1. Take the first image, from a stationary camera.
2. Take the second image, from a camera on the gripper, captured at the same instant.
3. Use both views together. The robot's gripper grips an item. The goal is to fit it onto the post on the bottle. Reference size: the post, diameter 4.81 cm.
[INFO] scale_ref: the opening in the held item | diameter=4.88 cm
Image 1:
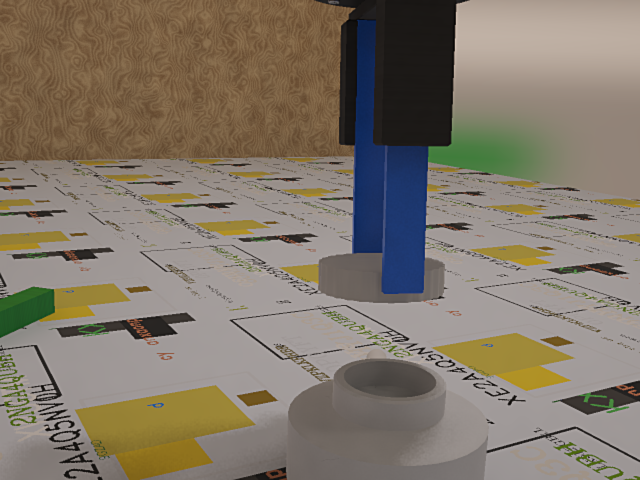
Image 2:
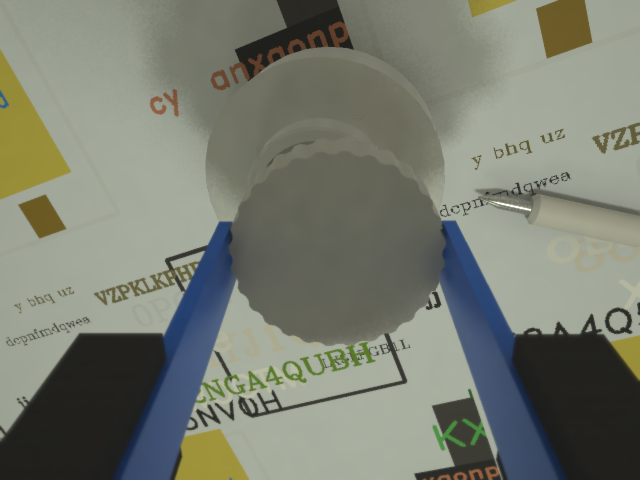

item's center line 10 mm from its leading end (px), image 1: (381, 266)
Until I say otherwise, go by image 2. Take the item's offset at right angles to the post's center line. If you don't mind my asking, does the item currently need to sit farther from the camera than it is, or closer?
farther
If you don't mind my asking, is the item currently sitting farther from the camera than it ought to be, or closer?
closer
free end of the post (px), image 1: (389, 378)
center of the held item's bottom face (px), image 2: (336, 236)
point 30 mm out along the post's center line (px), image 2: (305, 238)
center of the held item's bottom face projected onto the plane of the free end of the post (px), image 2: (345, 188)
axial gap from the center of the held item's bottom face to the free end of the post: 36.4 mm
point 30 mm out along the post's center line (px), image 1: (394, 310)
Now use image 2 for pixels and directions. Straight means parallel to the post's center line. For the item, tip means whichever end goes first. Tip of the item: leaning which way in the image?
Left
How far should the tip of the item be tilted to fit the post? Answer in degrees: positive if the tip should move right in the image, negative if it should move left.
+4°
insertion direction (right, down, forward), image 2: [0.12, -0.43, 0.90]
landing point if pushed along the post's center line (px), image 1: (375, 369)
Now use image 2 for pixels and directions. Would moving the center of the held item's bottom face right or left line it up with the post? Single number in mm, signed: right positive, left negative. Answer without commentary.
-8.2
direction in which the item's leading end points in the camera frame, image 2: [0.03, -0.42, 0.91]
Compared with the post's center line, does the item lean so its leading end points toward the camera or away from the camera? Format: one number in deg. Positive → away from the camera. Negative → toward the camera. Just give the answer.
2
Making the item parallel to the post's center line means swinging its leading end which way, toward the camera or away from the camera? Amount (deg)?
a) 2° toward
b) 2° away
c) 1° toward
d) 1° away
a
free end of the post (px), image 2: (317, 199)
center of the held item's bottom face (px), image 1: (380, 289)
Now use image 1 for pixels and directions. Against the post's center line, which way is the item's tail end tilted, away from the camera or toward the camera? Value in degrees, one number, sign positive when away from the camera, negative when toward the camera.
4
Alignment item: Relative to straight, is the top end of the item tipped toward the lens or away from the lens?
The top end is tipped 4° away from the lens.
